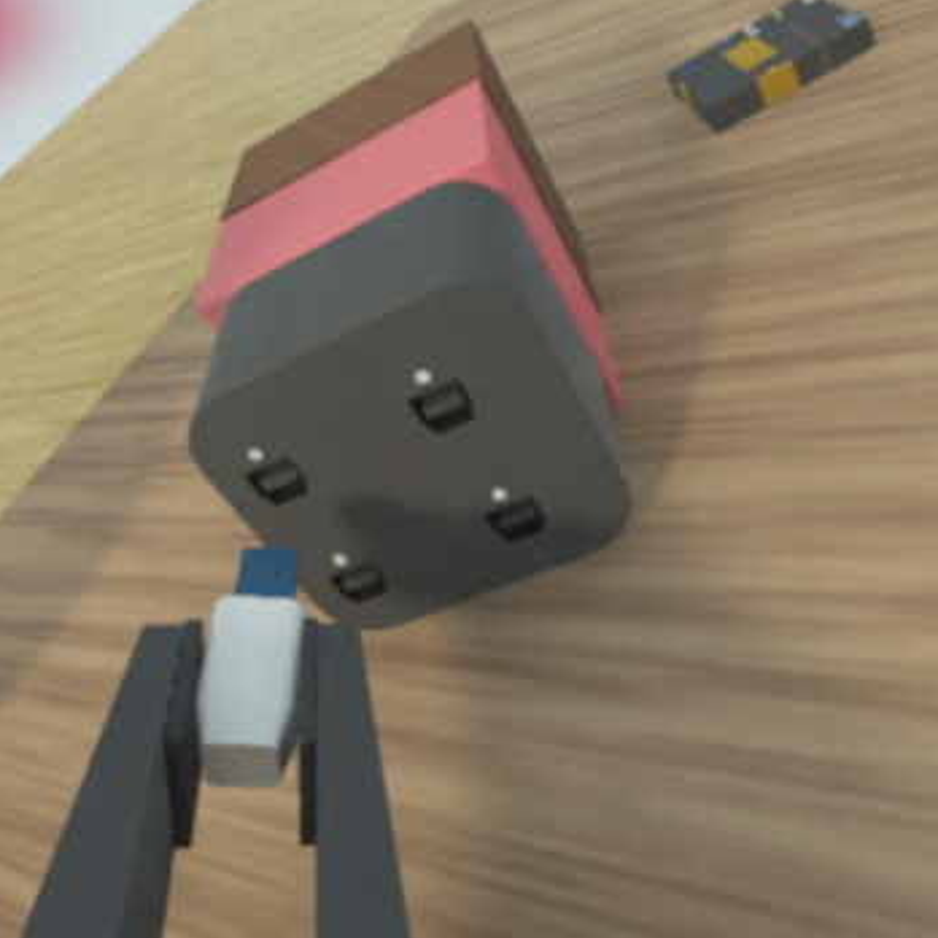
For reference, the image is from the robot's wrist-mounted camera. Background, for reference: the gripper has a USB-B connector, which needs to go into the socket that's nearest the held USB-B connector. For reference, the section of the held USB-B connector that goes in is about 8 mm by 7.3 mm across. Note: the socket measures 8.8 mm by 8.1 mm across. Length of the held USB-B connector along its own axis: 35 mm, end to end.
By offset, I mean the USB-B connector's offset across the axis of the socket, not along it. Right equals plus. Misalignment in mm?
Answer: 0.9 mm

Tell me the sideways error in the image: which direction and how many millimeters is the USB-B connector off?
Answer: Right, 0.9 mm

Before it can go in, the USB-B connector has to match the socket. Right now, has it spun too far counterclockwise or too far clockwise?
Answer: clockwise
